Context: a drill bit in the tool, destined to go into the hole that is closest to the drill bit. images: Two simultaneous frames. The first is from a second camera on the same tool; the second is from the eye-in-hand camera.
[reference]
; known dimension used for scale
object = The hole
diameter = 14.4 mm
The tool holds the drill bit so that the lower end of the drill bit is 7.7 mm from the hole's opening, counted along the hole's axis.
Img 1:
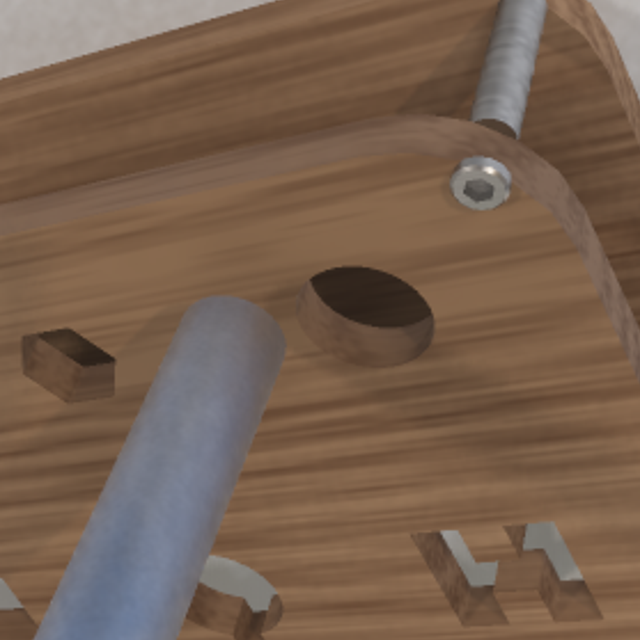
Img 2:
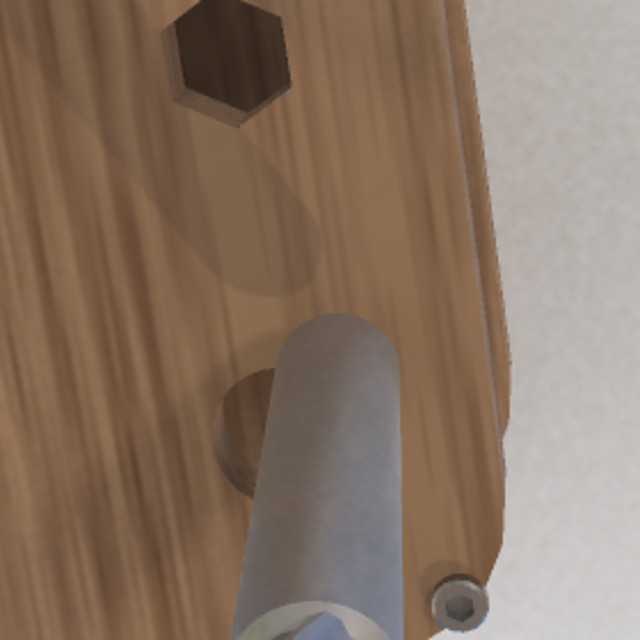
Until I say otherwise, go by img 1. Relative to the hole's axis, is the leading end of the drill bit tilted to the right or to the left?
right
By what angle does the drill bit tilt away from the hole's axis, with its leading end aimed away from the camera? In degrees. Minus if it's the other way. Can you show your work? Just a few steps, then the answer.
Leading end at (235, 331)
30 mm back along its center line: (148, 538)
If it were straight, that would be at (154, 558)
The difference has a component of 15.9 px nearer to the camera
At about 6.61 px/mm, that's 15.9 / 6.61 = 2.4 mm
Its back end leans asin(2.4 / 30) = 5° that way, so its leading end points further from the camera
Final answer: 5
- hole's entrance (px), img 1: (364, 318)
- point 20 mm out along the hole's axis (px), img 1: (323, 459)
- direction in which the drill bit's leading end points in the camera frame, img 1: [0.38, -0.57, 0.73]
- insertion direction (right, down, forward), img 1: [0.35, -0.64, 0.68]
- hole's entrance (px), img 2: (286, 438)
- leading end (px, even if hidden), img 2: (337, 367)
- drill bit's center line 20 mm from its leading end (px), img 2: (330, 462)
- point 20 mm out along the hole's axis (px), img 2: (252, 534)
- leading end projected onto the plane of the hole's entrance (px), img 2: (347, 337)
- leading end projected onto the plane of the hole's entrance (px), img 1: (253, 282)
